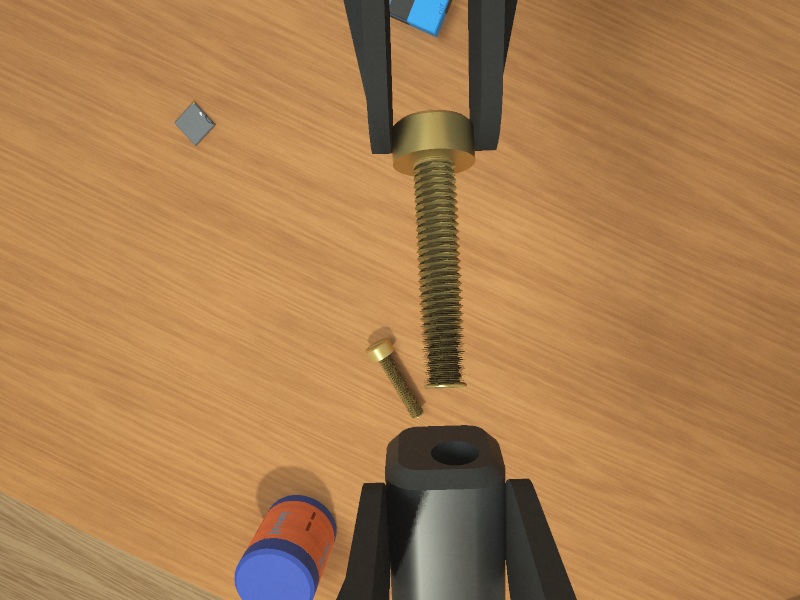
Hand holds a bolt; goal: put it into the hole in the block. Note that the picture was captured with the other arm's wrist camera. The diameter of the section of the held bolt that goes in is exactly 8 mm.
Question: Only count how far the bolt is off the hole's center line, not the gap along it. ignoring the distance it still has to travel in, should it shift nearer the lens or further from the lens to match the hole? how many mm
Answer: nearer the lens, 2 mm
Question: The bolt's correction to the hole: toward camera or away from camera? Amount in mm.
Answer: Toward camera, 2 mm.
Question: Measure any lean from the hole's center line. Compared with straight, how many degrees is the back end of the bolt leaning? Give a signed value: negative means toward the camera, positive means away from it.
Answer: +23°
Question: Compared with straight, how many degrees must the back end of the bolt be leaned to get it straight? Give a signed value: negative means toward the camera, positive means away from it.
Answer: -23°
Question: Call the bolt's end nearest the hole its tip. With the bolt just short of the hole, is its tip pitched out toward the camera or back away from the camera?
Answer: Out toward the camera
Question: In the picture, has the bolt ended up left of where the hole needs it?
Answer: Yes
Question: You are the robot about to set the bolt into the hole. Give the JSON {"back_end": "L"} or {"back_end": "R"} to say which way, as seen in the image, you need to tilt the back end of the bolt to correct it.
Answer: {"back_end": "R"}
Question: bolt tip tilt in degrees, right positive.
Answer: 2
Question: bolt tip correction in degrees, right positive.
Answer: -2
